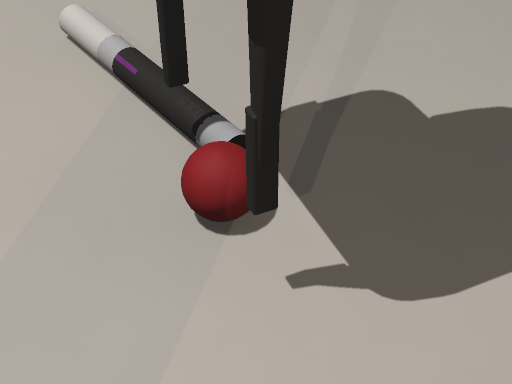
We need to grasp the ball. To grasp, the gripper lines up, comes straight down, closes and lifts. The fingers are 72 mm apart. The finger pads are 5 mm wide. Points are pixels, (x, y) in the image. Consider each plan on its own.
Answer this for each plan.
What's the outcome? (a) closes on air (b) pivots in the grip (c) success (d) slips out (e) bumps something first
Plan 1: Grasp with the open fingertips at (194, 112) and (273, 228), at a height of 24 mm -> d
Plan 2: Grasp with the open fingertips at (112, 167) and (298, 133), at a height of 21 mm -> d
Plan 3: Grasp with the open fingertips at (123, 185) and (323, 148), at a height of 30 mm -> a
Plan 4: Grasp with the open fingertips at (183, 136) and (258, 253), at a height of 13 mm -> c
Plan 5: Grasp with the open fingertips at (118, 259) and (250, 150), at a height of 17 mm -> c
